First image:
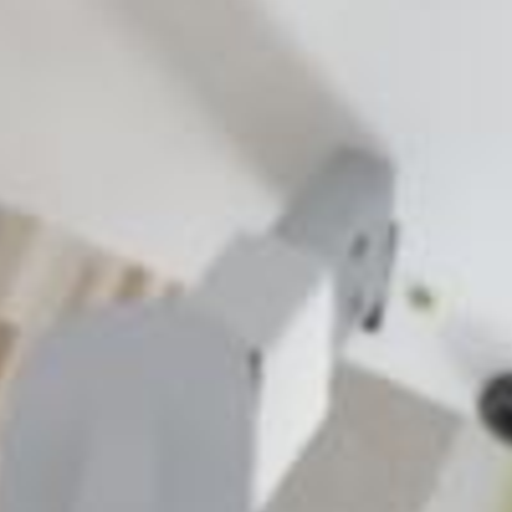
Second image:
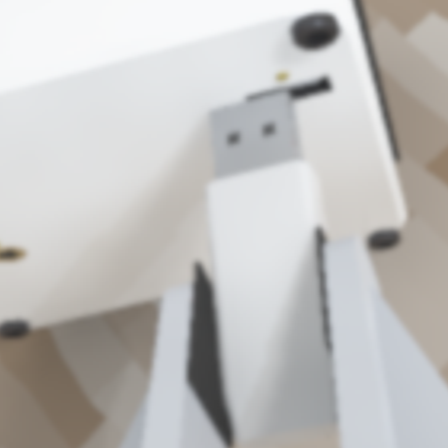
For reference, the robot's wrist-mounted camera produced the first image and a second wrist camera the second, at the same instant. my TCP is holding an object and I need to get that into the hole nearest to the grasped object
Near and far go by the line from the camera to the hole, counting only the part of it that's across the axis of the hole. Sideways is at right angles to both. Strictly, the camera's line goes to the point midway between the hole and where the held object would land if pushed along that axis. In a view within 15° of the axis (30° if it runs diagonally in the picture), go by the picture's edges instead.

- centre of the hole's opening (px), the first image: (358, 269)
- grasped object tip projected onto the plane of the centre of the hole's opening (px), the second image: (251, 103)
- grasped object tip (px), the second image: (251, 106)
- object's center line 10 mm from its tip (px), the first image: (299, 303)

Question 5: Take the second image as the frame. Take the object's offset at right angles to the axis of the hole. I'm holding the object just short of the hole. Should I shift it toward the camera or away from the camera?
I should shift it toward the camera.
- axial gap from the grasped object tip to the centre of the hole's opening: 0.4 mm
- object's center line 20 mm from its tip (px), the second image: (267, 234)

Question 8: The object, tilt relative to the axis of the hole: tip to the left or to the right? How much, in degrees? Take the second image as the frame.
right, 2.8°

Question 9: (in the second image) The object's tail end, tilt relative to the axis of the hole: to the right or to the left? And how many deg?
left, 2.8°
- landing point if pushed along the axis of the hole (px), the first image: (366, 213)
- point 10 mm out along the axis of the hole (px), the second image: (302, 153)
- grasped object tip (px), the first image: (364, 217)
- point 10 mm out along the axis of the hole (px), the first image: (296, 359)

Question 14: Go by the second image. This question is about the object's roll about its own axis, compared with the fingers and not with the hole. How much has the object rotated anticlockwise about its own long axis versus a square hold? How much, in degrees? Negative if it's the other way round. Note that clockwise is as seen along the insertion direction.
0.0
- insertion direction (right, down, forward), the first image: [0.46, -0.70, 0.54]

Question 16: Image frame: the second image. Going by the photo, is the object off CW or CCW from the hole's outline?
It's off 5.3° CCW.

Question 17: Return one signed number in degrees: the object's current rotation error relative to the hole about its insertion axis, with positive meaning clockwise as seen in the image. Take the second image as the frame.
-5.3
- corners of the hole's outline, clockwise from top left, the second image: (244, 96), (328, 73), (334, 91), (252, 112)
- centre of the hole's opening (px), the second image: (289, 93)

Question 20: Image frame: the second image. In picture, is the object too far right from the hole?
No

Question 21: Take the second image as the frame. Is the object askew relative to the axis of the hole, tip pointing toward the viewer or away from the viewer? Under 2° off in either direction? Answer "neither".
neither
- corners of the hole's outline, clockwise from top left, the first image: (336, 196), (399, 223), (378, 336), (320, 310)
